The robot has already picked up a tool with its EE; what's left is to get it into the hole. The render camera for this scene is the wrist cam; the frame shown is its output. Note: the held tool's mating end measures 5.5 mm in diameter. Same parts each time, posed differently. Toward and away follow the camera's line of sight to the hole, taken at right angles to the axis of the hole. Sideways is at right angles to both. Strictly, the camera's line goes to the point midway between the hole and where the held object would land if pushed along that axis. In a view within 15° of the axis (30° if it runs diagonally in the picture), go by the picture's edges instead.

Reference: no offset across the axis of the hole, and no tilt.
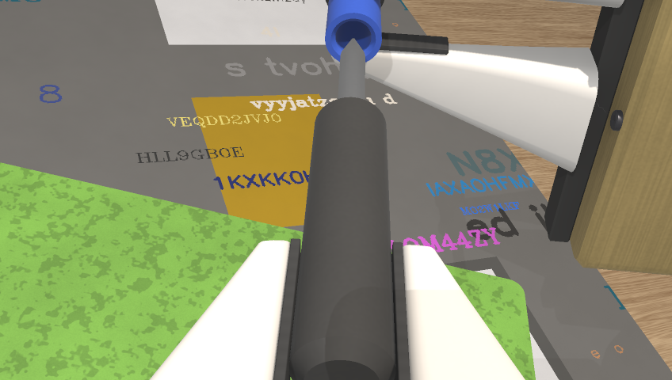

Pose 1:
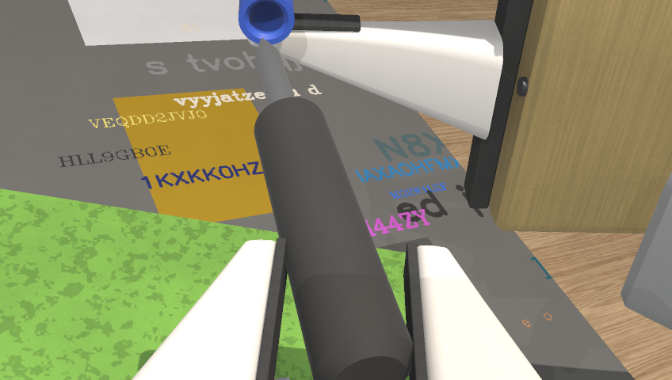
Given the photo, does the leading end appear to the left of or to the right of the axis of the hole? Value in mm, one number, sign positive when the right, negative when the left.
-0.9
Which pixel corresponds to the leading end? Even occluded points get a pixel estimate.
[262, 39]
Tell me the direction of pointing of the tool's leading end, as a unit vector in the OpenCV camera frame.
[-0.22, -0.62, 0.76]

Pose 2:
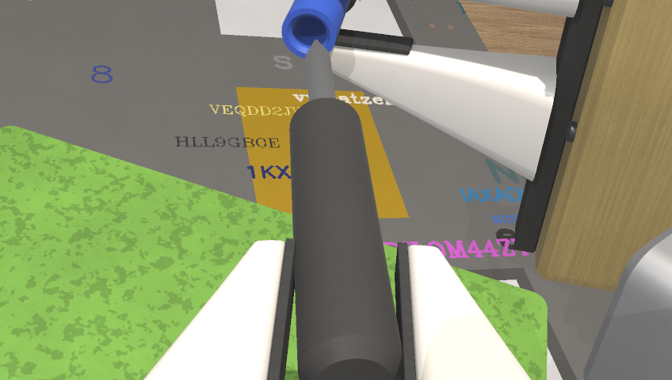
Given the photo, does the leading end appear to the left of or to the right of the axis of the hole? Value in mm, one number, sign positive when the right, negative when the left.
2.1
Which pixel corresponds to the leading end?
[316, 41]
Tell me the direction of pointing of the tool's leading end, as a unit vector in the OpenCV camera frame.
[-0.07, -0.62, 0.78]

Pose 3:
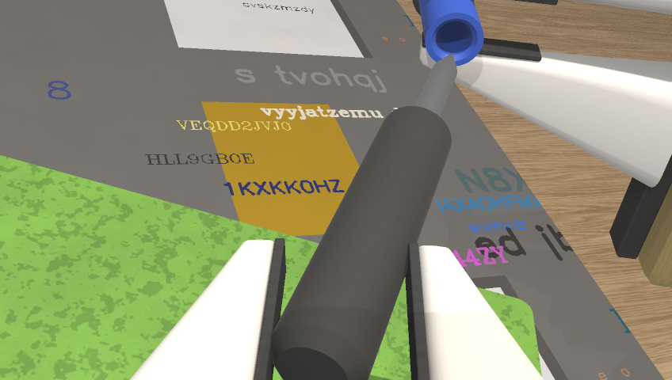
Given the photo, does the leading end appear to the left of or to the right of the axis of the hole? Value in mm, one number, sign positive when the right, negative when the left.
-1.3
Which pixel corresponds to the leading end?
[451, 55]
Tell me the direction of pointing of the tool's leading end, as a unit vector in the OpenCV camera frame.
[0.31, -0.57, 0.76]

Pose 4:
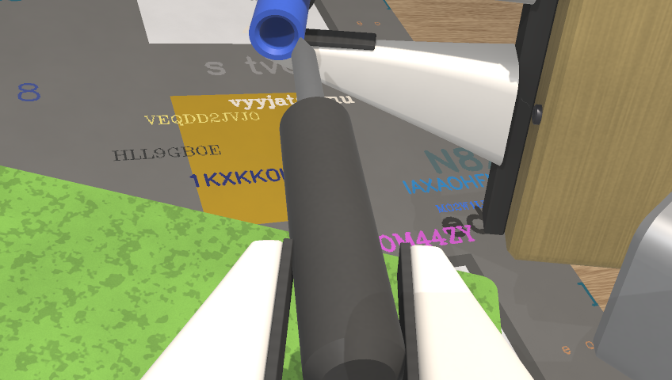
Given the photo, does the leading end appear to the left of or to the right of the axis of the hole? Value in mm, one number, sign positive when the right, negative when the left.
5.6
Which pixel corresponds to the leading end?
[300, 39]
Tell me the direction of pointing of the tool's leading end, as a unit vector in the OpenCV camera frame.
[-0.11, -0.62, 0.77]
